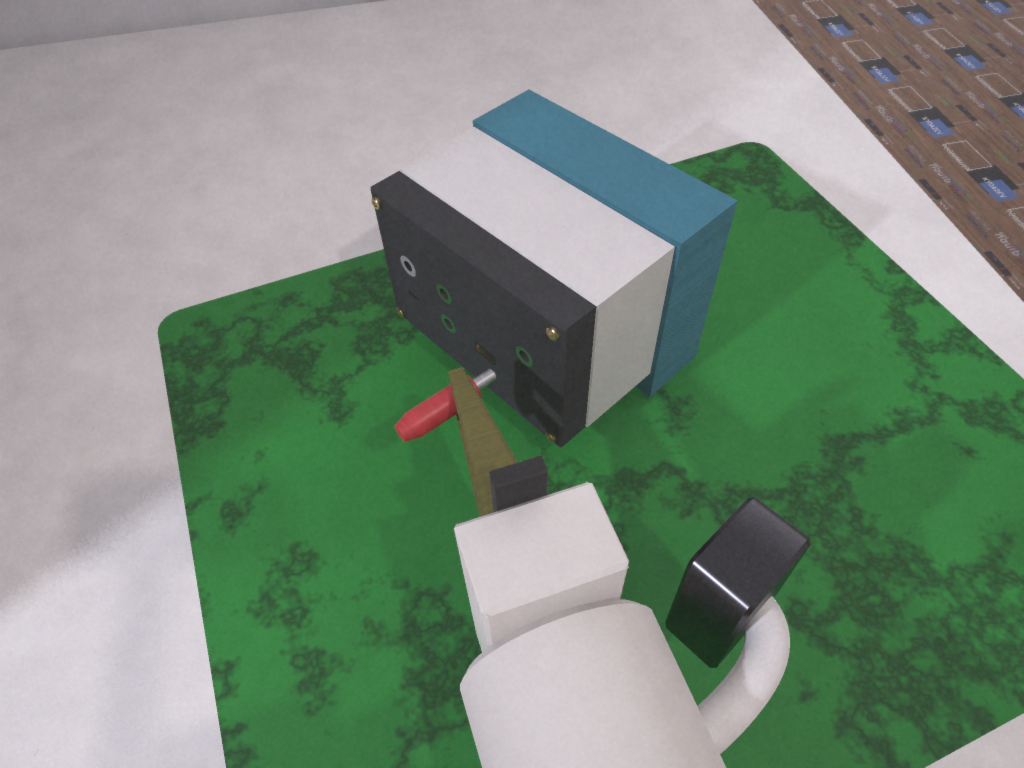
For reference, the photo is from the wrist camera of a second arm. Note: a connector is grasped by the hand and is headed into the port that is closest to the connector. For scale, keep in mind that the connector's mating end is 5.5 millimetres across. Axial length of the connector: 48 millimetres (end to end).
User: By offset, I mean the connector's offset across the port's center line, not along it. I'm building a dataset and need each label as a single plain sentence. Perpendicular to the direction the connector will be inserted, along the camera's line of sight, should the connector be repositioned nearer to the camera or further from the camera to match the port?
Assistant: It should be repositioned further from the camera.
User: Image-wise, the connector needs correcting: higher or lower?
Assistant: Lower
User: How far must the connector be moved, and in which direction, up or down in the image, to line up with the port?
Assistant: 2 mm down
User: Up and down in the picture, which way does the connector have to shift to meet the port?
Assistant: Down
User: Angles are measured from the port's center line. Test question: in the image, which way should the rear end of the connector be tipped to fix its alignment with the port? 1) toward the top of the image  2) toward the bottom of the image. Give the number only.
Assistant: 2
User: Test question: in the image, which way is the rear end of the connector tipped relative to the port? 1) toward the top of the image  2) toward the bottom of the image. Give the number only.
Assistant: 1
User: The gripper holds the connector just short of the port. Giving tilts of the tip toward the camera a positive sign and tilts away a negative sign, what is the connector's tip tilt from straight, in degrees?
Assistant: +5°
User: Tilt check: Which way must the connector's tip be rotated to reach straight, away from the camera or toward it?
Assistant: The tip must be rotated 5° away from the camera.
